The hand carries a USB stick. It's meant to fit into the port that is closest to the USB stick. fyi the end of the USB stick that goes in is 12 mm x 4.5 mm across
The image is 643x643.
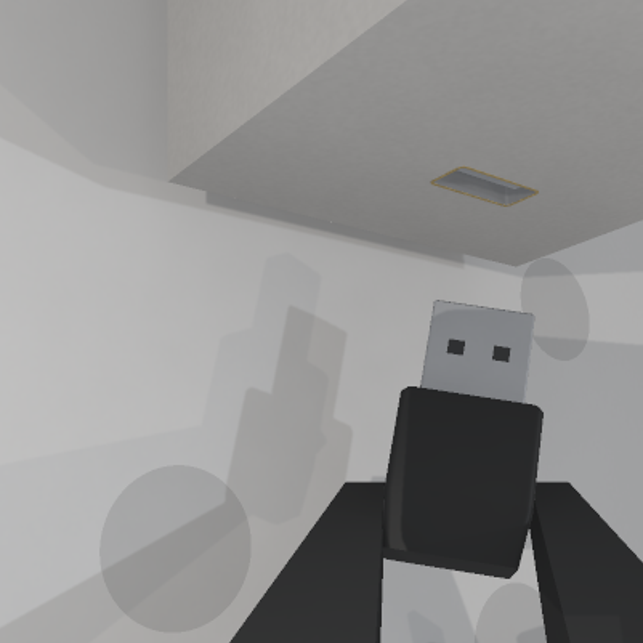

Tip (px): (483, 313)
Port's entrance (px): (485, 187)
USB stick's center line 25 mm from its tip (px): (454, 519)
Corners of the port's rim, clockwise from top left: (432, 182), (462, 167), (537, 192), (507, 205)
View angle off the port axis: 67°
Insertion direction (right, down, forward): [-0.06, -0.98, 0.21]
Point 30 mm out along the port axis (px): (507, 447)
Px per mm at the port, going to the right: 8.8
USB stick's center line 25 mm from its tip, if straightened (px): (500, 525)
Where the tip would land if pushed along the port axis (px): (475, 212)
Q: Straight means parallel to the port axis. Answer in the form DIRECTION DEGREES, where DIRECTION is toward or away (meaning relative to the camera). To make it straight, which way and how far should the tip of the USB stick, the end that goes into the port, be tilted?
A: toward 10
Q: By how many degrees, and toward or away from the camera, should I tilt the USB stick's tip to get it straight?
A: 10 degrees, toward the camera.
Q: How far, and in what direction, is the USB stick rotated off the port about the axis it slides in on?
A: 41 degrees counterclockwise
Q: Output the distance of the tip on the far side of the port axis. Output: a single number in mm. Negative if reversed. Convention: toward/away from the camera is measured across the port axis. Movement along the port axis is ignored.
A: 7
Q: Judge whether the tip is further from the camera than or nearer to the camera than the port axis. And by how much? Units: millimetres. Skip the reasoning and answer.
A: Further, 7 mm
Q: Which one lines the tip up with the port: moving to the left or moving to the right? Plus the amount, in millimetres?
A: Right, 2 mm
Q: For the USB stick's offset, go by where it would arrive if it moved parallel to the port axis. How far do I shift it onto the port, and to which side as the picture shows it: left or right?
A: 2 mm to the right
